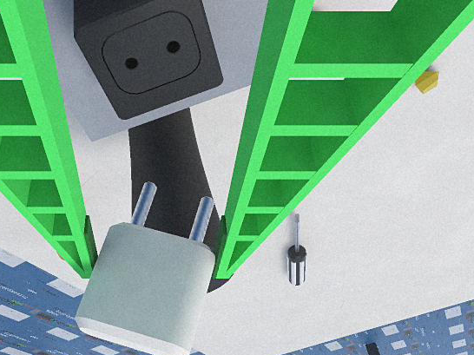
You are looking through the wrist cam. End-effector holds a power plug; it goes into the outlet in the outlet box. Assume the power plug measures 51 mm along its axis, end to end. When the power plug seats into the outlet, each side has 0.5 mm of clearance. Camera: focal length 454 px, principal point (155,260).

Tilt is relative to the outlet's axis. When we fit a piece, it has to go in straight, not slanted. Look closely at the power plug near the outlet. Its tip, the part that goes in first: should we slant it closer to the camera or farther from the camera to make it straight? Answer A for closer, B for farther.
B
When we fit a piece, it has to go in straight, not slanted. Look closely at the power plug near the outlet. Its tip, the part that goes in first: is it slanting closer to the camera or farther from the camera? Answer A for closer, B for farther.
A
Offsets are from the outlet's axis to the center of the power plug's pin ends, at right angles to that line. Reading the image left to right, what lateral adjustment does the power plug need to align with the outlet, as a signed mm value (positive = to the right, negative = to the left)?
-1.8 mm
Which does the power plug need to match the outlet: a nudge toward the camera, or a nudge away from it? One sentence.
It needs a nudge away from the camera.
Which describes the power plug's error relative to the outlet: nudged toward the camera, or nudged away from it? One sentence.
It's nudged toward the camera.
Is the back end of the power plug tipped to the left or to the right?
left
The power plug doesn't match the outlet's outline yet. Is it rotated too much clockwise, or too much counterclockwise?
It's rotated too much clockwise.
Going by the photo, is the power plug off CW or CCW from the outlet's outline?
It's off 19.8° CW.
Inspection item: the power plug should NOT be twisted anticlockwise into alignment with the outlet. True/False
False
